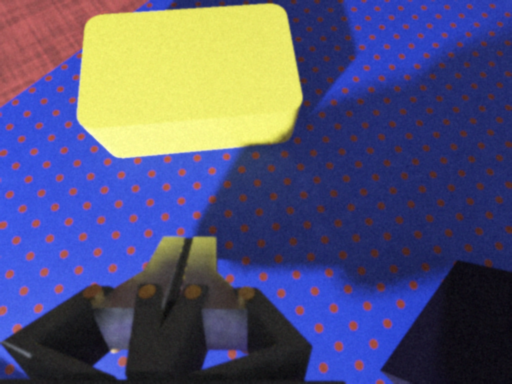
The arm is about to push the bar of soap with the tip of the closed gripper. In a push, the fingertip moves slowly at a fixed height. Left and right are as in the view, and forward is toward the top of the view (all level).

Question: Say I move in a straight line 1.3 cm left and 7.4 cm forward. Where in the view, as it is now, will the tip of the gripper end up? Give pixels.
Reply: [175, 94]

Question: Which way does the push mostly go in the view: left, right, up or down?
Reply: up

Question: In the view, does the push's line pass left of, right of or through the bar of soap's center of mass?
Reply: Left of it

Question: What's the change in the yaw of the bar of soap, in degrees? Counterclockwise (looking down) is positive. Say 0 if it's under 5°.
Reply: -11

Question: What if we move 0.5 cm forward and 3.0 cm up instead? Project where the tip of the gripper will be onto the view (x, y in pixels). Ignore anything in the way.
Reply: [173, 231]

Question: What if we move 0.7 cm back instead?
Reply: [190, 276]

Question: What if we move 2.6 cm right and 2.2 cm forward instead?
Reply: [260, 201]
